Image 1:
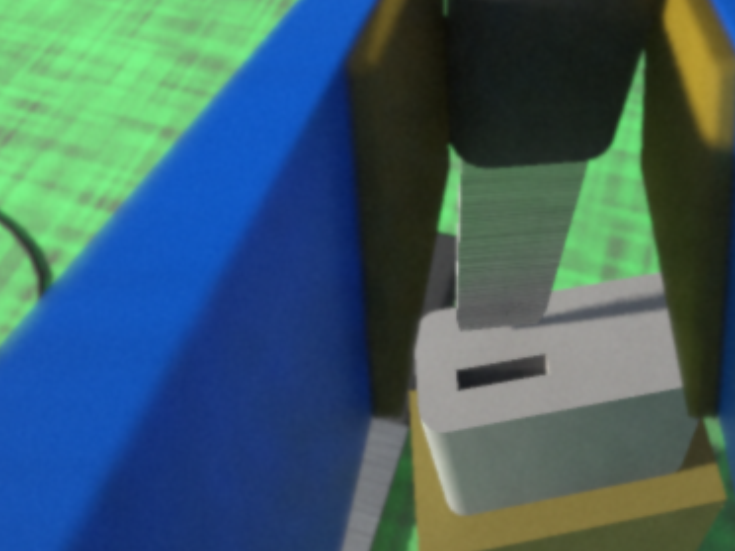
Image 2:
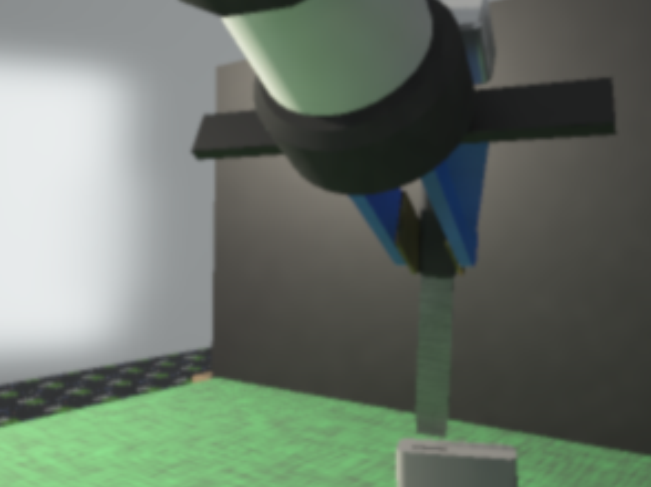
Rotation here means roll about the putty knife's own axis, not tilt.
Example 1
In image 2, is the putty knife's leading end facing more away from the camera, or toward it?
Away
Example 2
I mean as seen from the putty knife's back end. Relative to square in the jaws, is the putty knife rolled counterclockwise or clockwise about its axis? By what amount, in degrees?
Counterclockwise, 7.0 degrees
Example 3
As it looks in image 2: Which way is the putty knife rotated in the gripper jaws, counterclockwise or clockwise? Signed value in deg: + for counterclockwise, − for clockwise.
7.0
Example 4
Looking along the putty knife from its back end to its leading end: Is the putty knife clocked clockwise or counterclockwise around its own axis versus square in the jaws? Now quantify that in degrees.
Counterclockwise, 7.0 degrees
